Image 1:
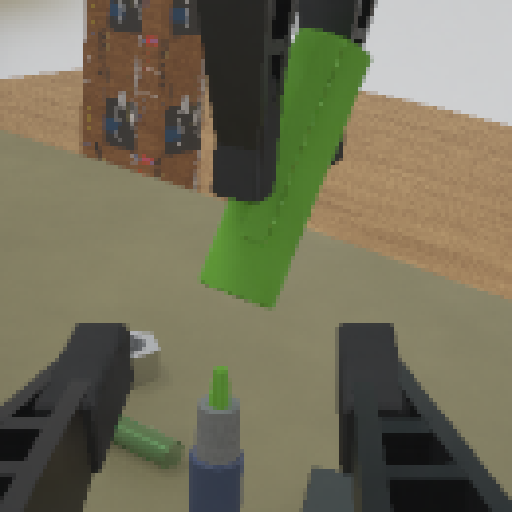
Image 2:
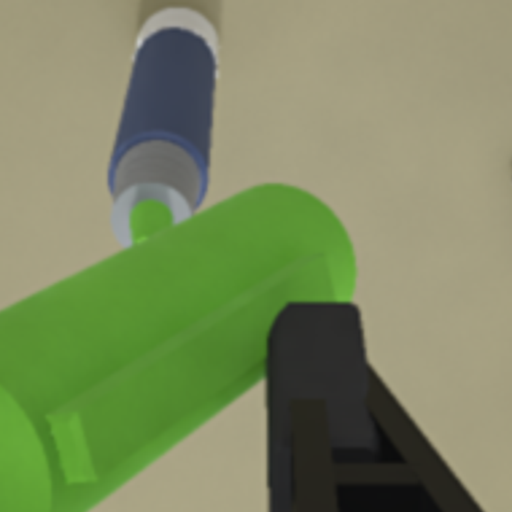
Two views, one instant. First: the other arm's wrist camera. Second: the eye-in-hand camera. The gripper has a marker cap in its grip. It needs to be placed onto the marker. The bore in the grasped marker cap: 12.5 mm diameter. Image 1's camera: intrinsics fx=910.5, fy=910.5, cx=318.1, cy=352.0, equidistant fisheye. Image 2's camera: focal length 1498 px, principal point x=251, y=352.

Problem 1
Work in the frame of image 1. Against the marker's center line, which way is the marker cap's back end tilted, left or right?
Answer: Right
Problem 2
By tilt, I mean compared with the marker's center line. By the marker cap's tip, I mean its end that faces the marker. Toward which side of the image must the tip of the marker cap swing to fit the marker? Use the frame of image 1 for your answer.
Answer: Right
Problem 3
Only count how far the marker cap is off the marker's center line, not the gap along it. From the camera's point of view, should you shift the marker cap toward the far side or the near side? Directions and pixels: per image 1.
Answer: The far side
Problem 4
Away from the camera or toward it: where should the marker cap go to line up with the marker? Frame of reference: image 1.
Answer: Away from it
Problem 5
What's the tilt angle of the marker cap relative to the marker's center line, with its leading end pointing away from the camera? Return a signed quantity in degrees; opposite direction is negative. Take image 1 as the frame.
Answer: -20
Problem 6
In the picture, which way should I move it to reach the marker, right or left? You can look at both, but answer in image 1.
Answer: left
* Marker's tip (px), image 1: x=221, y=368
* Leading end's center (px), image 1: x=235, y=295
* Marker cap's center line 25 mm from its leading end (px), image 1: x=282, y=175
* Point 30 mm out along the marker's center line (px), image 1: x=228, y=242
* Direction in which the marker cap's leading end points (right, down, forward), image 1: [-0.36, 0.93, 0.06]
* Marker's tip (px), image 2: x=147, y=250
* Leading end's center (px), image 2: x=282, y=262
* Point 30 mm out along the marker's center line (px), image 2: x=127, y=374
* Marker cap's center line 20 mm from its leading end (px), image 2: x=184, y=322
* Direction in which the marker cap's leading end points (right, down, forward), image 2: [0.43, -0.31, 0.85]
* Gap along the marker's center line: 25.5 mm
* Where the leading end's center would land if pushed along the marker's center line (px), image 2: x=277, y=169
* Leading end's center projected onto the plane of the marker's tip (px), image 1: x=228, y=409
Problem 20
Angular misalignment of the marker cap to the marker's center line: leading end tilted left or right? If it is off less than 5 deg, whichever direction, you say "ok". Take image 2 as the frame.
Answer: Right
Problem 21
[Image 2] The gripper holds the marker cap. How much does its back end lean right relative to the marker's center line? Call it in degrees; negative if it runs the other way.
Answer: -26
